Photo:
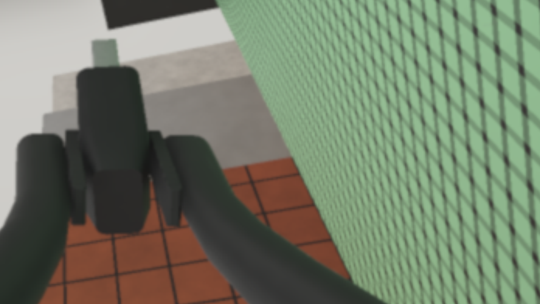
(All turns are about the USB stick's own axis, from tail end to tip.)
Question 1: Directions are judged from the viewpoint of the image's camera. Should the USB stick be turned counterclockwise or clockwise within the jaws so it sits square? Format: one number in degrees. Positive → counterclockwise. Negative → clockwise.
-6
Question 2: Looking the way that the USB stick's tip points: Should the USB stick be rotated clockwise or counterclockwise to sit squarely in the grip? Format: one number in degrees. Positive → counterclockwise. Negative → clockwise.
-6
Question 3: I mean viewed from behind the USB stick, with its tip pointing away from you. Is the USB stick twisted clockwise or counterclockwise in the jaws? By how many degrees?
6° counterclockwise
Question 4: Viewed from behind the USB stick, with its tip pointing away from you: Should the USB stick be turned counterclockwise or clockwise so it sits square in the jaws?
Clockwise
